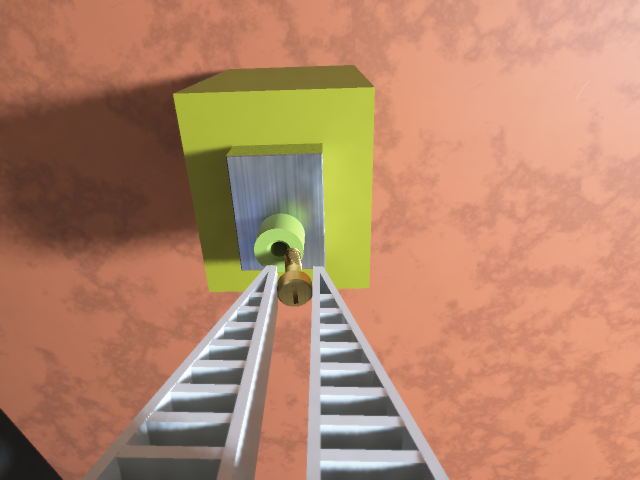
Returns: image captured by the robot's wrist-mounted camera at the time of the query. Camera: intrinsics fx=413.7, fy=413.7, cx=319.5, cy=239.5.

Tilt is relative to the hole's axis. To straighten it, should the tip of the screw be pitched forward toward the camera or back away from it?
The tip should be pitched back away from the camera.
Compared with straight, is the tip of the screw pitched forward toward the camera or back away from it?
The tip is pitched forward toward the camera.
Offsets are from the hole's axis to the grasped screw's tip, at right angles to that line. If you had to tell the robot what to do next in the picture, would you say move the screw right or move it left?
I'd say move it left.
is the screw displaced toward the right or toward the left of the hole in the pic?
toward the right
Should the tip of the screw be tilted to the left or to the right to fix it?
The tip should be tilted to the right.
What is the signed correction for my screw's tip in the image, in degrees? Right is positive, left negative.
6°
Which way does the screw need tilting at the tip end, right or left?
Right
